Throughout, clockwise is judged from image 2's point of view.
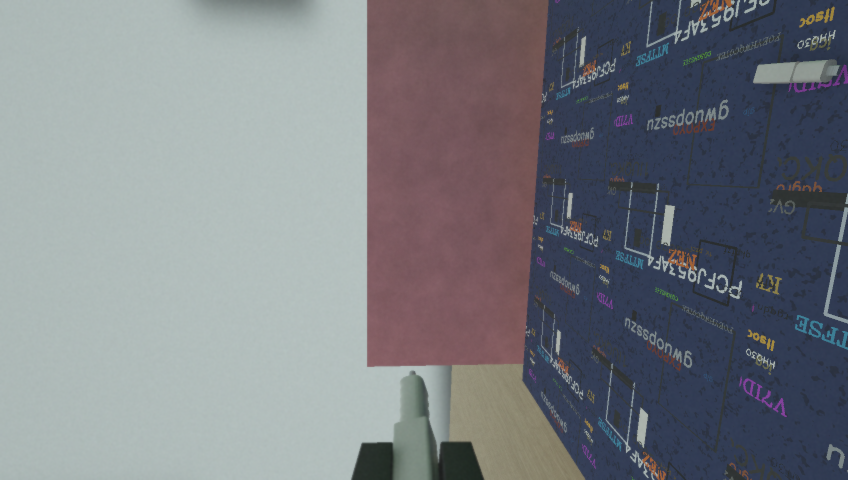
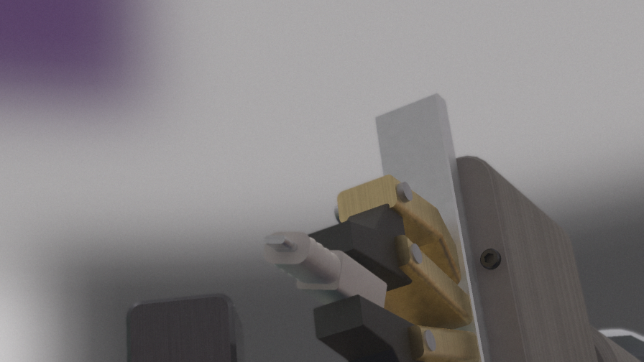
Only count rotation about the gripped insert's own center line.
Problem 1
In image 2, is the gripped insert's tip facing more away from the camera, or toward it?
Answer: toward
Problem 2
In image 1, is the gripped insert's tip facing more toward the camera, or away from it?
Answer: away
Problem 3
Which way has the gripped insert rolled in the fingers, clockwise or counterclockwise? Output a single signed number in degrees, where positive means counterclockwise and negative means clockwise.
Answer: -17
